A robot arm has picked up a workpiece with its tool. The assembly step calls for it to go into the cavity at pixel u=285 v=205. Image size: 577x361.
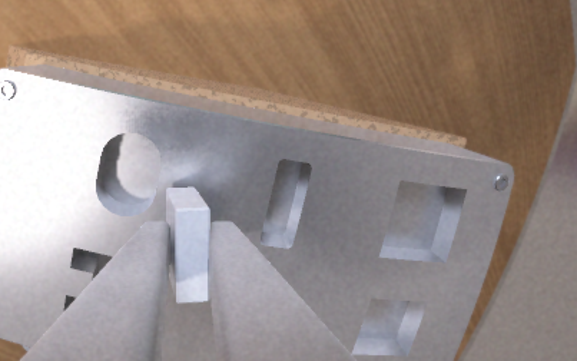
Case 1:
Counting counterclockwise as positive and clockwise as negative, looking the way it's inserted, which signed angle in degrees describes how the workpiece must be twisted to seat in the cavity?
-11.5°
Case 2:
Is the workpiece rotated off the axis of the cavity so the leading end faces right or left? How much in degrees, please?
left, 8.0 deg
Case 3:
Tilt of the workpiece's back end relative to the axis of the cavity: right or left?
right
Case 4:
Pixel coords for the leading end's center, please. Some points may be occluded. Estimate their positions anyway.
[180, 229]
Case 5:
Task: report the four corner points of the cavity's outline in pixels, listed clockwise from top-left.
[279, 158], [313, 164], [291, 249], [258, 244]
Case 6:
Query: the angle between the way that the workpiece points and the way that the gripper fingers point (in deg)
8.6 deg
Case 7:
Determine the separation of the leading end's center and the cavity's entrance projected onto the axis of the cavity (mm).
3.2 mm
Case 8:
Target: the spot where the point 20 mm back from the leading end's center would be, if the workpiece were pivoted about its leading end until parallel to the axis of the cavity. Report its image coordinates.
[179, 261]
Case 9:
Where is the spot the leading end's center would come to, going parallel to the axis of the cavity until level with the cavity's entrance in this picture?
[181, 225]
